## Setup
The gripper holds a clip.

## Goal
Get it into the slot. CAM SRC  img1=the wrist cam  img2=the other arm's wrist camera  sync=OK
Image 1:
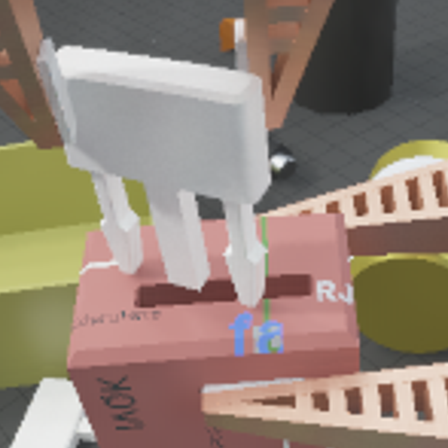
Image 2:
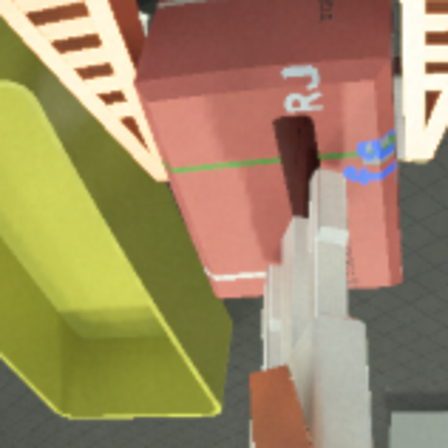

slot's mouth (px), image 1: [223, 290]
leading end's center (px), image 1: [190, 279]
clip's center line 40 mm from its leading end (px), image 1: [153, 111]
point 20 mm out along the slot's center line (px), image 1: [212, 212]
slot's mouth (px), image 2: [306, 193]
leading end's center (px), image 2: [301, 228]
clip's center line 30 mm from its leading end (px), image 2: [301, 394]
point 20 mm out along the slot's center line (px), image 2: [301, 298]
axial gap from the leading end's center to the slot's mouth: 1.9 mm
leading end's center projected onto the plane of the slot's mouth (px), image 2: [302, 218]
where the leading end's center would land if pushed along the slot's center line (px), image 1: [191, 286]

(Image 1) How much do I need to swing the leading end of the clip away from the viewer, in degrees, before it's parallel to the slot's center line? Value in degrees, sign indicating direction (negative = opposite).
-1

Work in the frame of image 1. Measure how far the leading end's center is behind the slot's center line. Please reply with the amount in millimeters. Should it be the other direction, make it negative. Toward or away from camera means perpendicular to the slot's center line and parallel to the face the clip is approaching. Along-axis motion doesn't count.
+2.5

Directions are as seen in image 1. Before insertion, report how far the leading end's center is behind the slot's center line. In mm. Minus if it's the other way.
+2.5

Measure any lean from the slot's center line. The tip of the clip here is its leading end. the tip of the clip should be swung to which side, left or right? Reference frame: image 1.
left

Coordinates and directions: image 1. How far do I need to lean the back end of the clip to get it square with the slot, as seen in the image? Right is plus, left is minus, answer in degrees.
2°

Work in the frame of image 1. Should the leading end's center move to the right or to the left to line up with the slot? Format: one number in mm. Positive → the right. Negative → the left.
+5.9

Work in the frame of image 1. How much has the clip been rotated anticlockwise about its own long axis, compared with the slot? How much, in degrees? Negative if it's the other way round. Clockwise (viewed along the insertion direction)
-26

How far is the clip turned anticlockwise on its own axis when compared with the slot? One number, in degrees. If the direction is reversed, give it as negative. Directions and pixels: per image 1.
-26

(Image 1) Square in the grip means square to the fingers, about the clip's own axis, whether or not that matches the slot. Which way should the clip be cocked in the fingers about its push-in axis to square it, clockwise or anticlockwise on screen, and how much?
anticlockwise, 26°

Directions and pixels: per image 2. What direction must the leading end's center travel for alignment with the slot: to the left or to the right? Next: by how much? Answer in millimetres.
right, 0.5 mm
